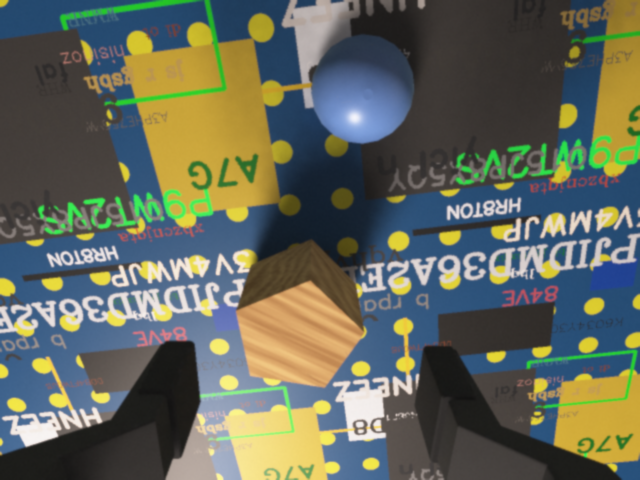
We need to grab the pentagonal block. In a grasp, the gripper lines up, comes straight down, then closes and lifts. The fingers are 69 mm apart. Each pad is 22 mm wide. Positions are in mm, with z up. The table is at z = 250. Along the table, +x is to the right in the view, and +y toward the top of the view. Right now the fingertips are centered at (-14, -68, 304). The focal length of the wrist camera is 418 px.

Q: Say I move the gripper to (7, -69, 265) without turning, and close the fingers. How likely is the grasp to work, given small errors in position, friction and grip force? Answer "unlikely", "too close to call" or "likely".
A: unlikely

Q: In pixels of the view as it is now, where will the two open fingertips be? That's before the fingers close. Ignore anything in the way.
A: (278, 309) and (450, 313)

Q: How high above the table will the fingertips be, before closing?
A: 15 mm

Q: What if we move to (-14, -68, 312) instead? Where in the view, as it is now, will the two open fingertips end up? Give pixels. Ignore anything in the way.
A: (193, 391) and (426, 395)

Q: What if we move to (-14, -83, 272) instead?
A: (223, 348) and (397, 352)

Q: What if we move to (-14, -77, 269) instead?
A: (223, 331) and (396, 335)
